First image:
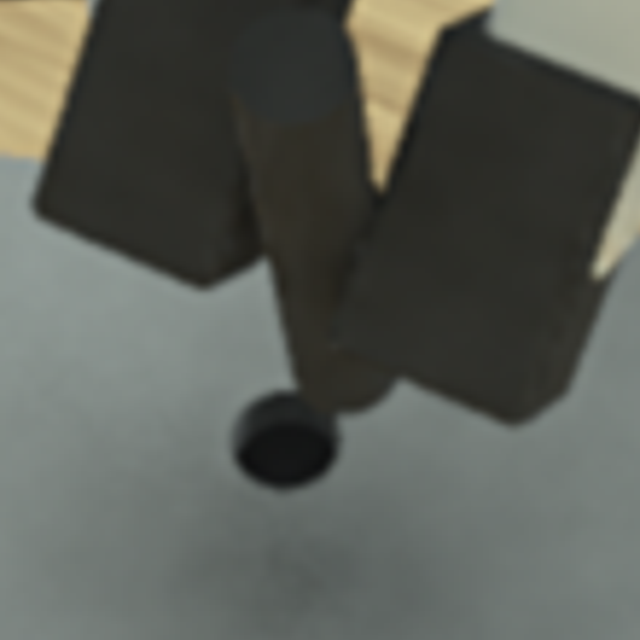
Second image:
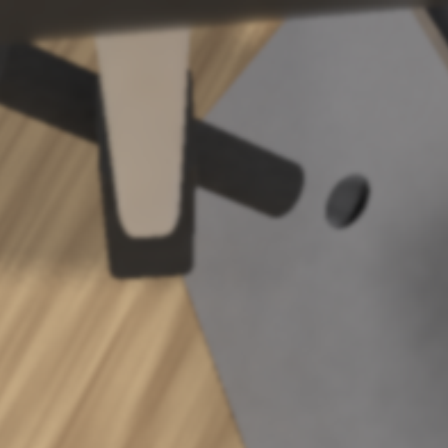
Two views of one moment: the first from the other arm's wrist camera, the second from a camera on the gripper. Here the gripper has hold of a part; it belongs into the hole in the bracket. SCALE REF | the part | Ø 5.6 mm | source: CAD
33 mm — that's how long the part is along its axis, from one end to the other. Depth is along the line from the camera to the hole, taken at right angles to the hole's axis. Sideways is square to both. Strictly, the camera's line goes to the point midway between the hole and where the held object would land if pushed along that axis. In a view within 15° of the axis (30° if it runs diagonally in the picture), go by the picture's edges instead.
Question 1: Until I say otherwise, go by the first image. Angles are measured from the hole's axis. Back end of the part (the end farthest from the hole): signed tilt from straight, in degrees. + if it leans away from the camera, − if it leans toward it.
-3°
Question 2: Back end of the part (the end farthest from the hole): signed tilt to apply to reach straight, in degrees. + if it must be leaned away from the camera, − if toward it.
3°
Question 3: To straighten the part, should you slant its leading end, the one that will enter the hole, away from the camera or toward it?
toward
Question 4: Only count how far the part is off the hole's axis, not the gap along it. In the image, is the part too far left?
No
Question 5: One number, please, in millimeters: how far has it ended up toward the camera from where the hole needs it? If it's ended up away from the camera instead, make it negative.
+1.0 mm
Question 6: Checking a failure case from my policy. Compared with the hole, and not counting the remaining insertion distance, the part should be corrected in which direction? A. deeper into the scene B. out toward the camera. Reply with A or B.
A
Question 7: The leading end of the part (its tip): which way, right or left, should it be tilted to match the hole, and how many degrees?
Left, 3°
